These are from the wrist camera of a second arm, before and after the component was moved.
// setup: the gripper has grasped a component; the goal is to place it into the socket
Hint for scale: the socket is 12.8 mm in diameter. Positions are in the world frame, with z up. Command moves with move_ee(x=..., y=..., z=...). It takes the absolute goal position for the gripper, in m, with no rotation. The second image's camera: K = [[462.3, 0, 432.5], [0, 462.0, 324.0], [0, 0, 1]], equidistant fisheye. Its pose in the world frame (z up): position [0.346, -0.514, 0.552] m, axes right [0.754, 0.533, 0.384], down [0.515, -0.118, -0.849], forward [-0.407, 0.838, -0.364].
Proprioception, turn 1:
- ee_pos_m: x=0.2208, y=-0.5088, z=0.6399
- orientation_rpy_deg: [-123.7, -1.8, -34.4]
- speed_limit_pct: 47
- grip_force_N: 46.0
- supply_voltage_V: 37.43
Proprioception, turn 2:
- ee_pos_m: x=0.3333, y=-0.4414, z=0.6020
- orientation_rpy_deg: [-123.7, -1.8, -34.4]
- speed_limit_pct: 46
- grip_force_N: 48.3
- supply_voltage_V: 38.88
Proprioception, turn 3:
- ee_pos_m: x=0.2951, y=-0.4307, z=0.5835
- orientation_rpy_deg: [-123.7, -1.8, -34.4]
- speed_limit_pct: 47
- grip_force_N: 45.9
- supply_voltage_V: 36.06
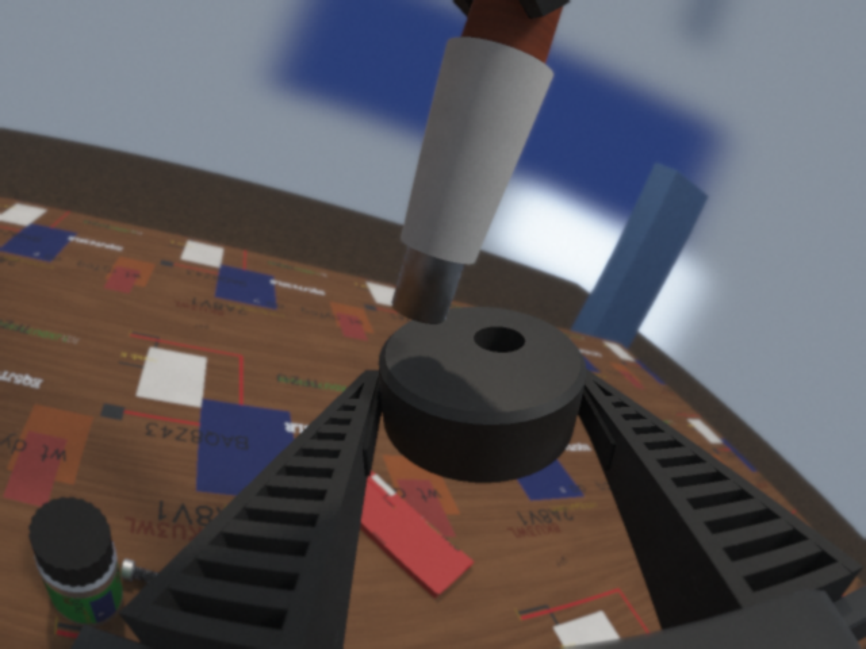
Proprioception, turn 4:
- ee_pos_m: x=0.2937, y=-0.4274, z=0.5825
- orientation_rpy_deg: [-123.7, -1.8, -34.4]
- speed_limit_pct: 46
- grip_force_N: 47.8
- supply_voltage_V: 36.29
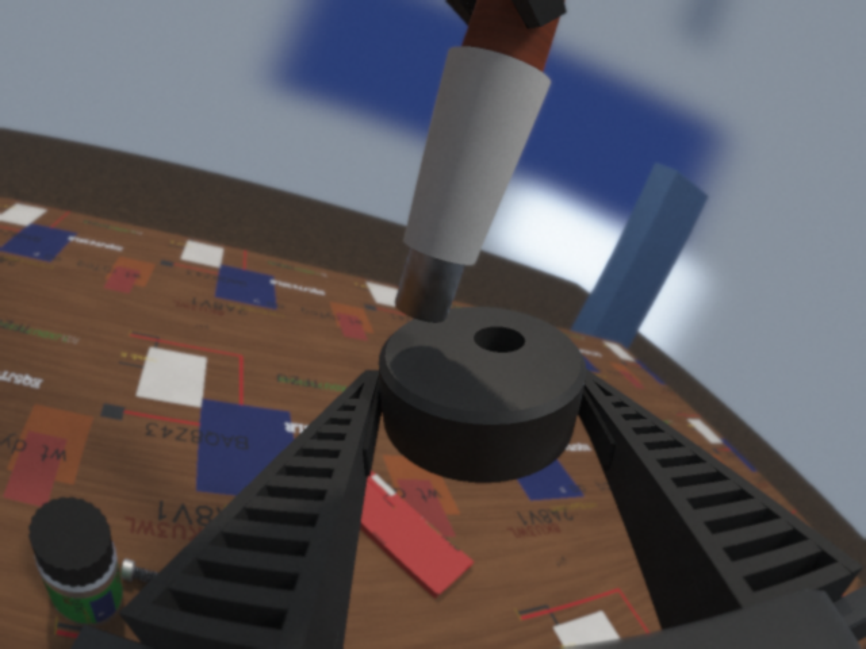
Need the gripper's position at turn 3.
x=0.2951, y=-0.4307, z=0.5835
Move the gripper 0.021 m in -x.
move_ee(x=0.2727, y=-0.4274, z=0.5825)
